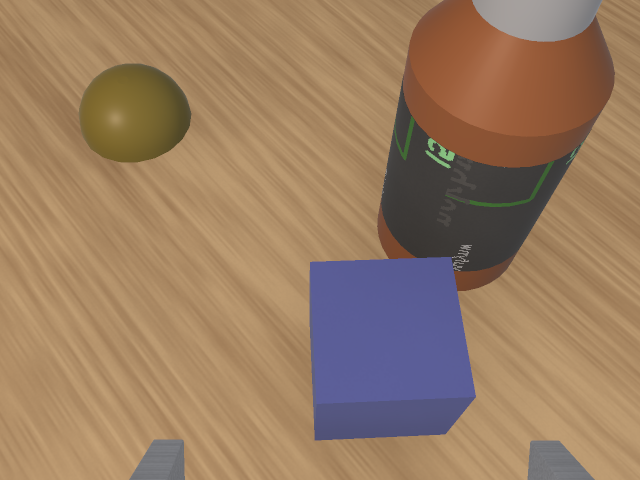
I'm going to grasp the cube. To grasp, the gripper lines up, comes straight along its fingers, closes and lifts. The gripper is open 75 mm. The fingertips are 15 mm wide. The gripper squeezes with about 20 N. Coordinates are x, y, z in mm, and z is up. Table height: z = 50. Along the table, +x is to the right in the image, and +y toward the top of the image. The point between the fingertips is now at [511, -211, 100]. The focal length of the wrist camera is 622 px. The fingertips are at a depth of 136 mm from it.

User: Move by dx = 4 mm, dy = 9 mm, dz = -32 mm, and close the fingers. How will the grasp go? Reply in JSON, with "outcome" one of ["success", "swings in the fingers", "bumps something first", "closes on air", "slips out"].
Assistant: {"outcome": "closes on air"}

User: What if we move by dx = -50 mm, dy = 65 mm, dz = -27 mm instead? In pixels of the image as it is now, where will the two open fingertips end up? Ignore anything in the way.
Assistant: [57, 264] and [303, 266]

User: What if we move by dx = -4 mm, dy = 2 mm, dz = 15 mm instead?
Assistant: [154, 447] and [531, 448]
